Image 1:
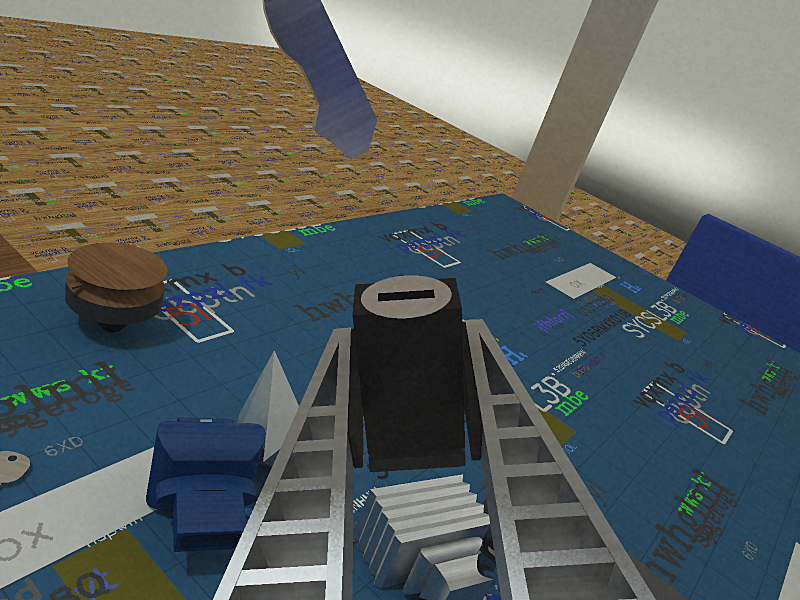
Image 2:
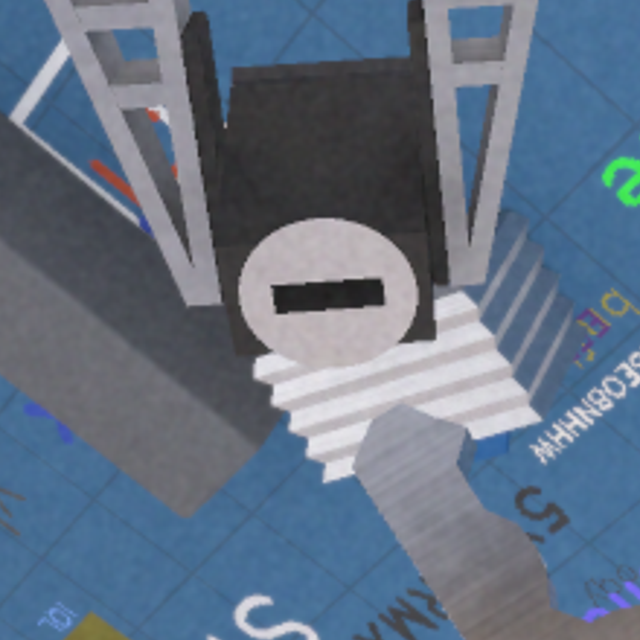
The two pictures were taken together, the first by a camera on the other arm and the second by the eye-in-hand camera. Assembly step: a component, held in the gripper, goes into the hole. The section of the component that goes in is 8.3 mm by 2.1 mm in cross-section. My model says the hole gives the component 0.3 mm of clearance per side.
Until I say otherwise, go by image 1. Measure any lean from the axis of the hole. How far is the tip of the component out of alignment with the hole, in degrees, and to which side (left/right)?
21 degrees, right
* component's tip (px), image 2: (391,421)
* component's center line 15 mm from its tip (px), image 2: (481,549)
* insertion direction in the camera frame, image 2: [-0.13, -0.66, 0.74]
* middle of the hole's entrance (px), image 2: (328,295)
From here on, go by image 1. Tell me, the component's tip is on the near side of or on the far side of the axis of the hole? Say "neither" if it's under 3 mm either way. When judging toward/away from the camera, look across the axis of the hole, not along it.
near side
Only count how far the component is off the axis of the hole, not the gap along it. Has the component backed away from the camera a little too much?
No
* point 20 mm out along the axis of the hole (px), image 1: (397,172)
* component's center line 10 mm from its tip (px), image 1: (323,83)
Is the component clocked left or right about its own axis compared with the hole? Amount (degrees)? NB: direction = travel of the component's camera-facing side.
right, 17°
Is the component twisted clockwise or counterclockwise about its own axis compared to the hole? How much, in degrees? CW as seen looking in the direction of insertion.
counterclockwise, 17°
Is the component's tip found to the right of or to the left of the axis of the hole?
left
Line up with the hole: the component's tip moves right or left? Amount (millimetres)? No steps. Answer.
right, 5.2 mm
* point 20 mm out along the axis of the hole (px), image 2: (327,444)
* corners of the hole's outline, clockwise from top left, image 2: (270,285), (382,276), (386,305), (275,314)
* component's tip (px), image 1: (358,154)
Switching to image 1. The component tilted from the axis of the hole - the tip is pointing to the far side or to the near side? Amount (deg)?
near side, 3°
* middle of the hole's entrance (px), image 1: (406,295)
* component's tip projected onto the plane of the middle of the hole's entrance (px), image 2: (385,240)
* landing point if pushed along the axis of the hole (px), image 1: (373,312)
